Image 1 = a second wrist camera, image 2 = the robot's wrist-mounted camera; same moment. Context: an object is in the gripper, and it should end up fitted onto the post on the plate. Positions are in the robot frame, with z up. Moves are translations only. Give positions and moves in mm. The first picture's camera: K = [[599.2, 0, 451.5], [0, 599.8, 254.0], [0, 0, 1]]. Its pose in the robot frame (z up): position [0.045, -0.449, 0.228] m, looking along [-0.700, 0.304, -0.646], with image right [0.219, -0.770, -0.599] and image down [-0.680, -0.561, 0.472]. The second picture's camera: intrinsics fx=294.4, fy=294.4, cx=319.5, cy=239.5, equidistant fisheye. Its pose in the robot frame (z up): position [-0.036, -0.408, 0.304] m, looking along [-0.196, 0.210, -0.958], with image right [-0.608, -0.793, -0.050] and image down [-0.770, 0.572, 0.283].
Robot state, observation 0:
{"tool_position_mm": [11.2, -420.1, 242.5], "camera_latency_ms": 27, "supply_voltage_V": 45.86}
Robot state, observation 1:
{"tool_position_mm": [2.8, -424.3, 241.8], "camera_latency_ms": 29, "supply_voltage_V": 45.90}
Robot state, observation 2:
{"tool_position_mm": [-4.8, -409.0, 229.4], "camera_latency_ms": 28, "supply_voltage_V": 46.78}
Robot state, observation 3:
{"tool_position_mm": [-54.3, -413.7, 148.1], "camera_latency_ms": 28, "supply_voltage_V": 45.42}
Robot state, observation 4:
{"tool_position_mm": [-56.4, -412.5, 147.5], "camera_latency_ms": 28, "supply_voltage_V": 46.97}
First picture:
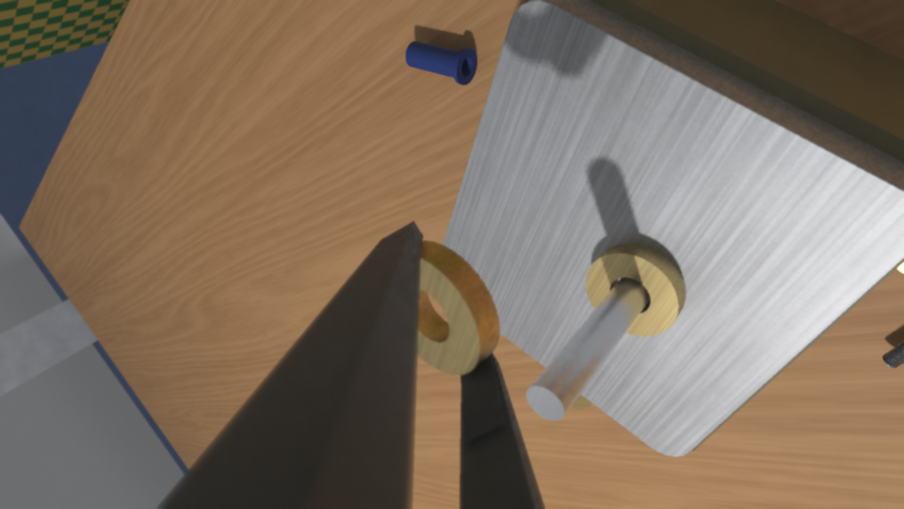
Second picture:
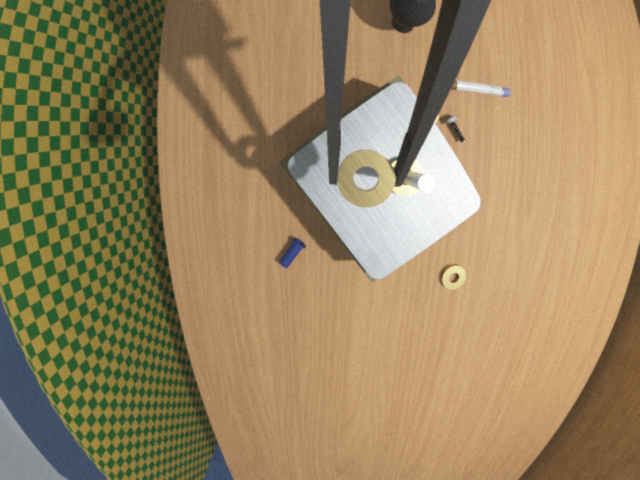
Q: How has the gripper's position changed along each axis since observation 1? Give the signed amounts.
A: [-59.2, 11.8, -94.3]
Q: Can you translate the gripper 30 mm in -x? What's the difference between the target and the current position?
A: [-30.0, 0.0, 0.0]
